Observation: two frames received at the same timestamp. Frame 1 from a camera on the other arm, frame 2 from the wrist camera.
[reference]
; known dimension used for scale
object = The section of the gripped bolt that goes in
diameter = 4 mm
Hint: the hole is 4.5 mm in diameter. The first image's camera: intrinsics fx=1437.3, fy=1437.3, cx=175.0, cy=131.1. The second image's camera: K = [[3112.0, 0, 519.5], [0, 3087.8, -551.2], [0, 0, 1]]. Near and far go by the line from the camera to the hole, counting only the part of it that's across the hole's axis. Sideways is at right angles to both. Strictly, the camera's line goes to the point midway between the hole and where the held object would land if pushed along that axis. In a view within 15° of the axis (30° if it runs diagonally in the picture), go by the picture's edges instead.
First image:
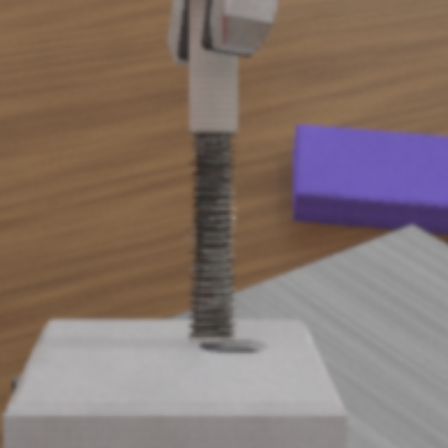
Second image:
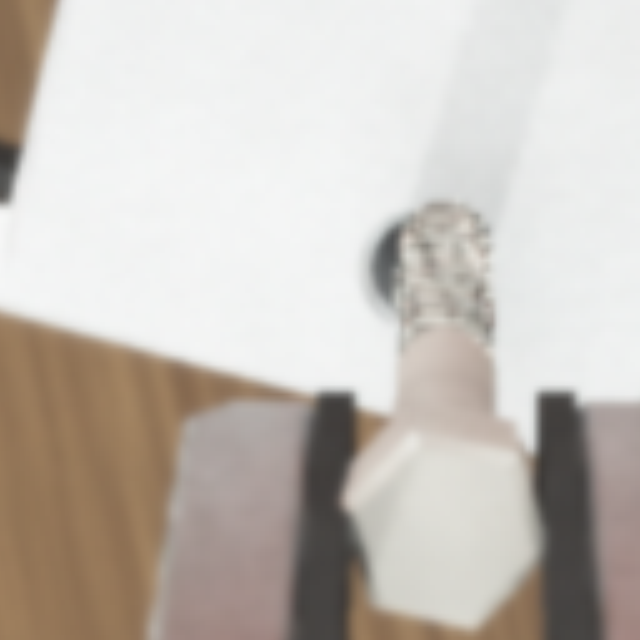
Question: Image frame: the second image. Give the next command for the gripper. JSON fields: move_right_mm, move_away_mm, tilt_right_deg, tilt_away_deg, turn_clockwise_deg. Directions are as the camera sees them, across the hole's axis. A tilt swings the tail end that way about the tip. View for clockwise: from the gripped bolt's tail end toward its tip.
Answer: {"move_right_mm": -0.6, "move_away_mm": 1.8, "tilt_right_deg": -6, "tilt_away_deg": 1, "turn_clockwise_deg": 0}
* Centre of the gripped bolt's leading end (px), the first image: (212, 340)
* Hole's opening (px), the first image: (234, 346)
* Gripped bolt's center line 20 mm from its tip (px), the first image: (213, 89)
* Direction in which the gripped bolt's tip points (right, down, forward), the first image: [0.00, 1.00, -0.05]
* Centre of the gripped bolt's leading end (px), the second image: (446, 241)
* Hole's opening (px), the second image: (419, 272)
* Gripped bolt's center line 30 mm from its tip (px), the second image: (445, 517)
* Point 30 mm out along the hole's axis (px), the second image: (318, 528)
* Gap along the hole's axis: 0.3 mm
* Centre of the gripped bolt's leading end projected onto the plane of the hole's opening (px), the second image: (446, 240)
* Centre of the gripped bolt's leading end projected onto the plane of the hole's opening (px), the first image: (212, 344)
